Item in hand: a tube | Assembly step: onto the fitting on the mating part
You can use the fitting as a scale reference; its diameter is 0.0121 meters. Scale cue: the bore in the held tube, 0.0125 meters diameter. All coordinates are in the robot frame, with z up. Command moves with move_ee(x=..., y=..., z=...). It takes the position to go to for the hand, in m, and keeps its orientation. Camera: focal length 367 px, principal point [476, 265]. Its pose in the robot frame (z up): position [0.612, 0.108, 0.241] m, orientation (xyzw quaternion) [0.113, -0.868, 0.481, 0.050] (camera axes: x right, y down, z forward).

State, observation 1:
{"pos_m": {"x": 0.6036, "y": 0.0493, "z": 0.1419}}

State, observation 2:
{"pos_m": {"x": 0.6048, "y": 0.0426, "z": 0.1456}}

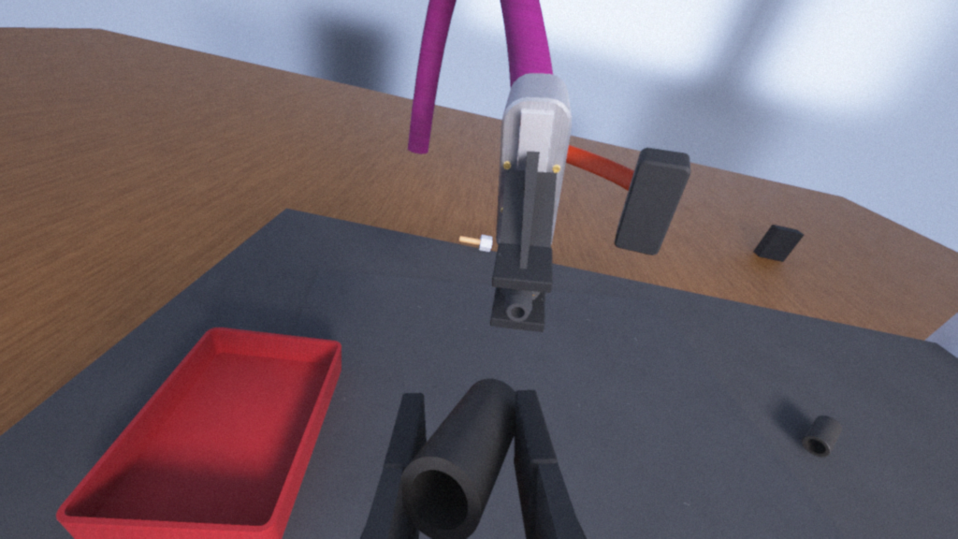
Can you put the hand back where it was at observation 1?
move_ee(x=0.6036, y=0.0493, z=0.1419)
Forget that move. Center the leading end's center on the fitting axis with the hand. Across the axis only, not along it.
move_ee(x=0.5995, y=0.0426, z=0.1448)
